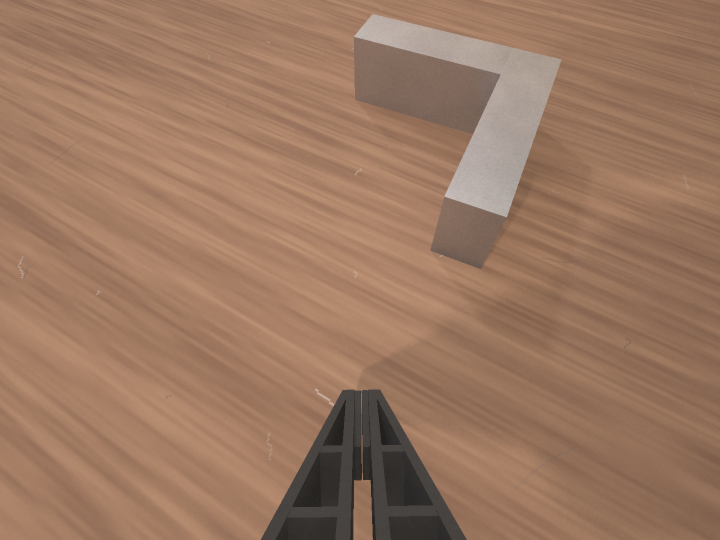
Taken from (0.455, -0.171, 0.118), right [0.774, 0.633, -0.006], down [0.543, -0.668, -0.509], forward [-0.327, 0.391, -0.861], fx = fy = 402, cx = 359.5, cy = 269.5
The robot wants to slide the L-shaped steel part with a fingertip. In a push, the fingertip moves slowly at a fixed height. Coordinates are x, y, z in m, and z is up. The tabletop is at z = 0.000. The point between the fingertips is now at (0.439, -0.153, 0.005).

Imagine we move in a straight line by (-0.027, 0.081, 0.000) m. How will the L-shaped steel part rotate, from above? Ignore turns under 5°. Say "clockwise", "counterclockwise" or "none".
none

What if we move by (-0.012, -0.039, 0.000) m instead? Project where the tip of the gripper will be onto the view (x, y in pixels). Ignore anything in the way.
(220, 500)

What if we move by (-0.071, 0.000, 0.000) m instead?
(194, 263)

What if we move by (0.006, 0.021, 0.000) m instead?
(423, 358)
